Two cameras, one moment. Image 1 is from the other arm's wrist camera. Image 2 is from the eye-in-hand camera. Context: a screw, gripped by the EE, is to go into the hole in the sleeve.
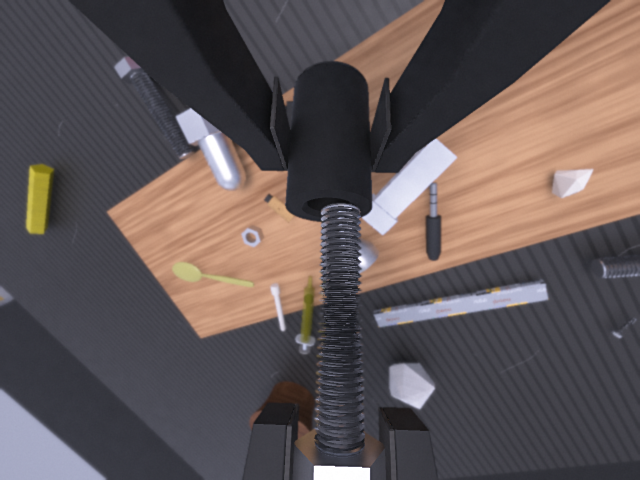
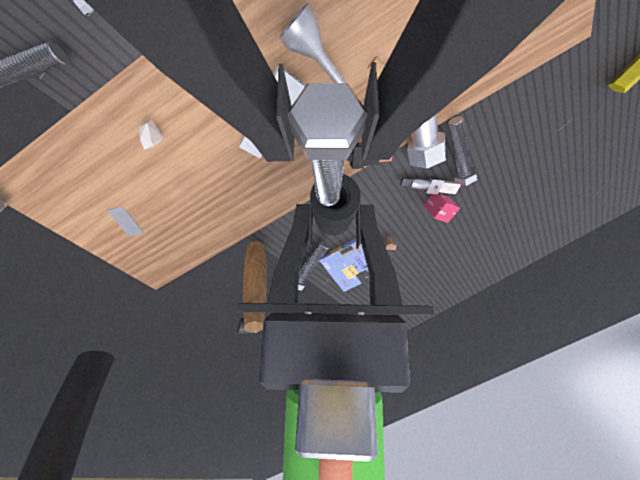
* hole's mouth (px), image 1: x=328, y=208
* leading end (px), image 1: x=340, y=210
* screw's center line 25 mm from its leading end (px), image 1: x=340, y=273
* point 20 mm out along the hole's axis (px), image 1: x=327, y=258
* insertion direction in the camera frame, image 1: [0.03, -0.95, 0.30]
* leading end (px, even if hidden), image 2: x=328, y=194
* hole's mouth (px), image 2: x=335, y=196
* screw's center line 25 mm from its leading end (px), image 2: x=327, y=180
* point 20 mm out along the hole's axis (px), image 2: x=336, y=185
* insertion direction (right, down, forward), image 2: [0.02, 0.20, 0.98]
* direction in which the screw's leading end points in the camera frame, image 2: [0.02, 0.20, 0.98]
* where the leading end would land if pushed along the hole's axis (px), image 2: x=328, y=194
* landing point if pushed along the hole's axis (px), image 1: x=340, y=209
